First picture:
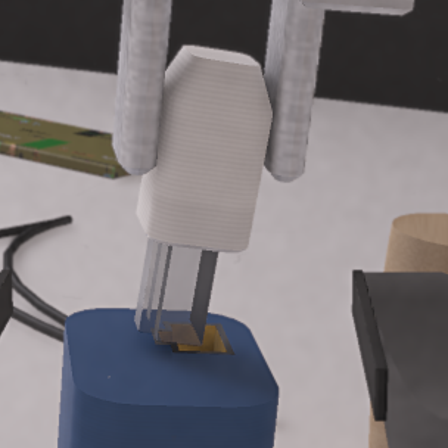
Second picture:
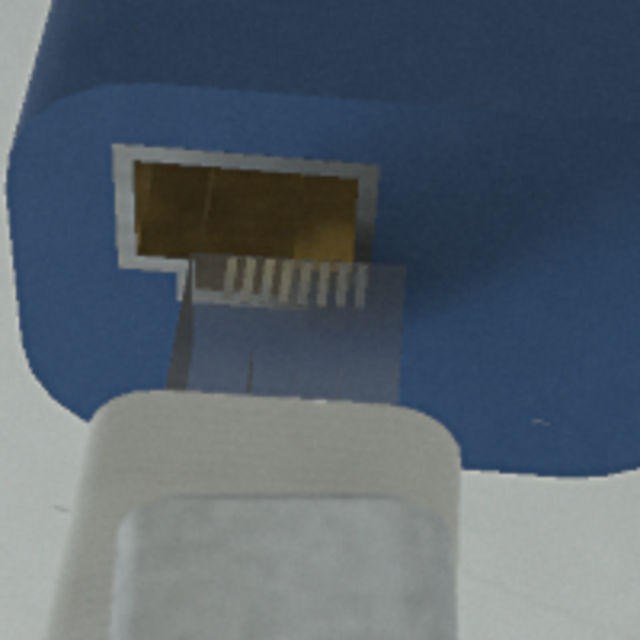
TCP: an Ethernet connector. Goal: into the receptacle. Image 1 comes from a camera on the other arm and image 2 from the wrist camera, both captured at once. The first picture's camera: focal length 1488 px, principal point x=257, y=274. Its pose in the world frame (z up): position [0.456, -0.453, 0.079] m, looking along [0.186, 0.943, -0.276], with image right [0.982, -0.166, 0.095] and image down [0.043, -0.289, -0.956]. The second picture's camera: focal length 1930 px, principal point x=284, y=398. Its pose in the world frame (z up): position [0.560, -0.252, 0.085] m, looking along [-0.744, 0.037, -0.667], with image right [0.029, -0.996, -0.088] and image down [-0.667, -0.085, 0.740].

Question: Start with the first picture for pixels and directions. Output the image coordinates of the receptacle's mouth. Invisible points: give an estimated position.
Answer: x=197, y=337

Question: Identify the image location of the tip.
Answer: x=173, y=331

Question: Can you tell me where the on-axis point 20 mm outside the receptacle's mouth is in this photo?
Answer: x=209, y=207

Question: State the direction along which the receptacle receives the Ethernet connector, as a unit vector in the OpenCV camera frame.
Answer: [-0.09, 0.96, 0.28]

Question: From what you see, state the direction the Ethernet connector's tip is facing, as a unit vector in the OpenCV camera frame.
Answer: [-0.18, 0.95, 0.26]

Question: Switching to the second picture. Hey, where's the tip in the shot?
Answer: x=297, y=302

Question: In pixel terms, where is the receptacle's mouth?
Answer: x=244, y=217

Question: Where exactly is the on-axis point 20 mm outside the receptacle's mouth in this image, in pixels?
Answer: x=201, y=505

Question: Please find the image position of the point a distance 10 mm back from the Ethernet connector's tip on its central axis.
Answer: x=282, y=428

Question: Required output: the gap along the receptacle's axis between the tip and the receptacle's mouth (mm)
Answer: 1.9 mm

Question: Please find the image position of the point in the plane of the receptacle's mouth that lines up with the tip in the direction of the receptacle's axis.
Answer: x=300, y=278

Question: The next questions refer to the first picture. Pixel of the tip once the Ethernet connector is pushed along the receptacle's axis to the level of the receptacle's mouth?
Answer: x=172, y=344

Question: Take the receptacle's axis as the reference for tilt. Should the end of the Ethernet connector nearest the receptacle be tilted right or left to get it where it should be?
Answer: right

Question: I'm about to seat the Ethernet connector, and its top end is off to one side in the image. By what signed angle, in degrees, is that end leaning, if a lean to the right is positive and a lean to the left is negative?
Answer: 4.9°

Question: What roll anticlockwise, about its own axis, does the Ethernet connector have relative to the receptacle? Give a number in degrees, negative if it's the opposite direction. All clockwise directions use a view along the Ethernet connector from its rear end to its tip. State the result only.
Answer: +1.7

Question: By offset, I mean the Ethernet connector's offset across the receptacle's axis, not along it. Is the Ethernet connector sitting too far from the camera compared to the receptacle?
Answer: No
